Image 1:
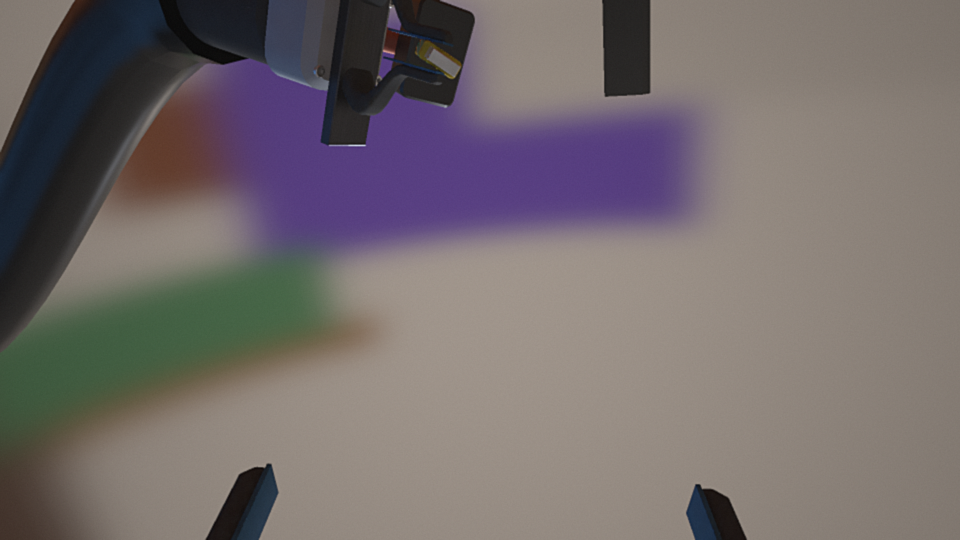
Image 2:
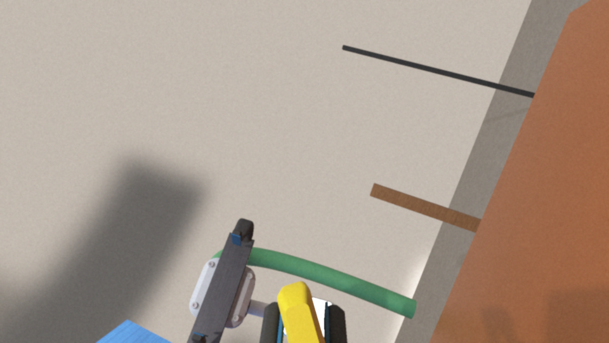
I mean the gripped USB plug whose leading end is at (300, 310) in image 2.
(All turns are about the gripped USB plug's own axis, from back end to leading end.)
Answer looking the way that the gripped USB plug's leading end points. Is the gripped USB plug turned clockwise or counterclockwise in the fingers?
Counterclockwise
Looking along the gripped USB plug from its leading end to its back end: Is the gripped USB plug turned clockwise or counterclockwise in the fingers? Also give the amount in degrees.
Clockwise, 19°
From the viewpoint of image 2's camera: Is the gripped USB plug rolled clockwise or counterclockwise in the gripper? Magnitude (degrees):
Counterclockwise, 19°
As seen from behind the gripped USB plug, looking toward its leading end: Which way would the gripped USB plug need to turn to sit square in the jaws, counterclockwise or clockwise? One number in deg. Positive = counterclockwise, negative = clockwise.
-19
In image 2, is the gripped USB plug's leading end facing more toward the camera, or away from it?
Away
